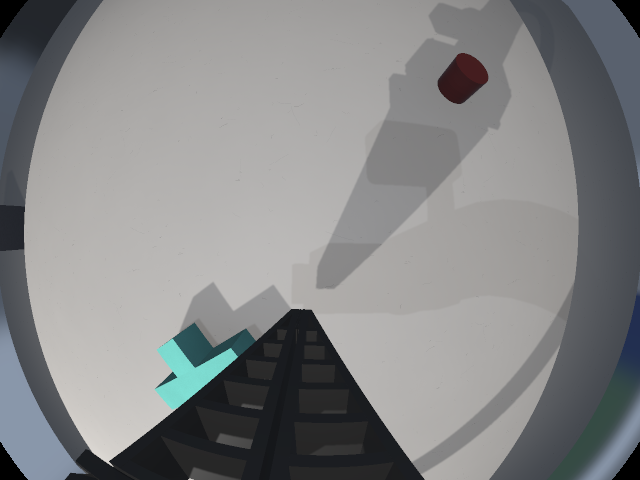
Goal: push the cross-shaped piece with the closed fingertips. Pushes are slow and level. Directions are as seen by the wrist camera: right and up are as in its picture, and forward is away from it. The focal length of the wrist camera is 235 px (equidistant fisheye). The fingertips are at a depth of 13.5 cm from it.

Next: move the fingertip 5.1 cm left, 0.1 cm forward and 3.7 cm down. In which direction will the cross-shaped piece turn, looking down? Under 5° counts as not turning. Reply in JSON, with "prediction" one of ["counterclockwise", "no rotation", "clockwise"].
{"prediction": "no rotation"}

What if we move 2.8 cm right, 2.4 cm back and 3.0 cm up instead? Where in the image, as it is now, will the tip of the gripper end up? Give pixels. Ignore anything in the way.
(356, 275)

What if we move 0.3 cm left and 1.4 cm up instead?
(295, 297)

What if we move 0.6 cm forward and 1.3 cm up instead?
(301, 296)

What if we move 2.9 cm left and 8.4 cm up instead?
(252, 179)
